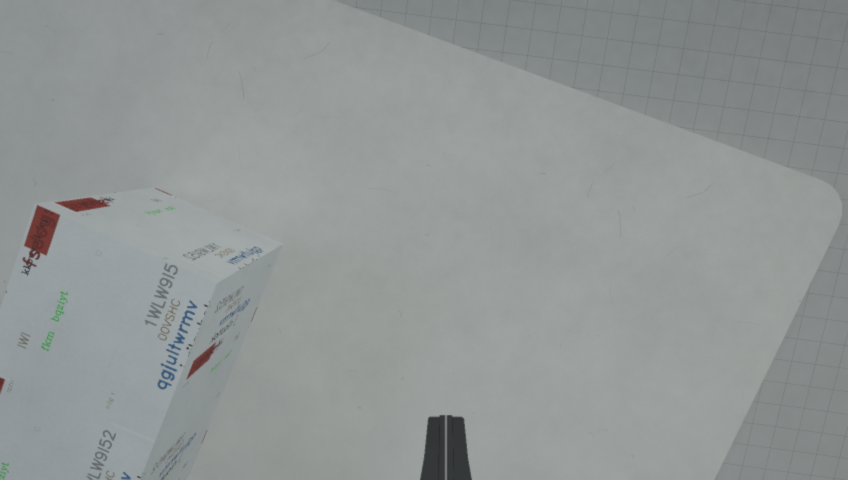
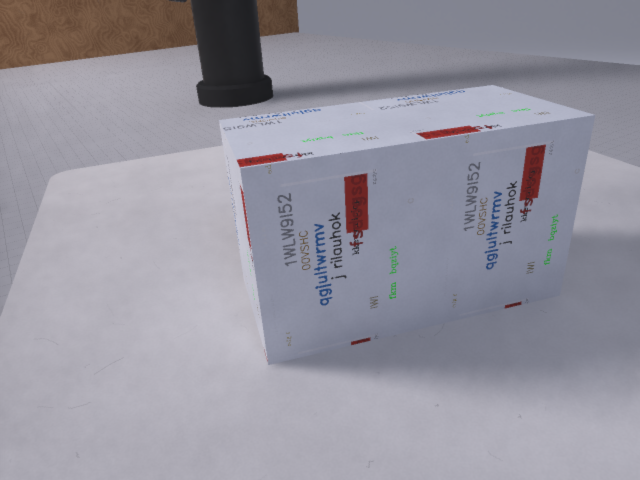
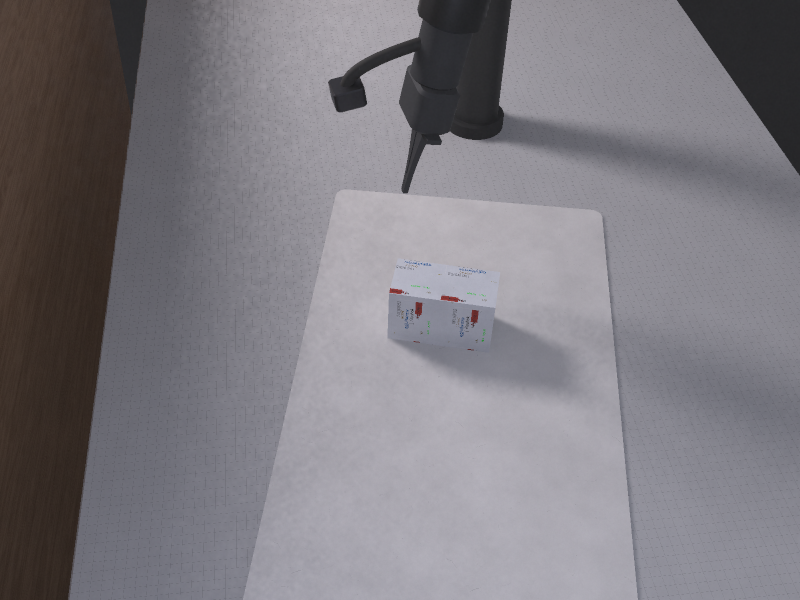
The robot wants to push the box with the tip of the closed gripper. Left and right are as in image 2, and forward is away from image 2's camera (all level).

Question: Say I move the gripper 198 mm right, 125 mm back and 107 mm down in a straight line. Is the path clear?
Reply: No
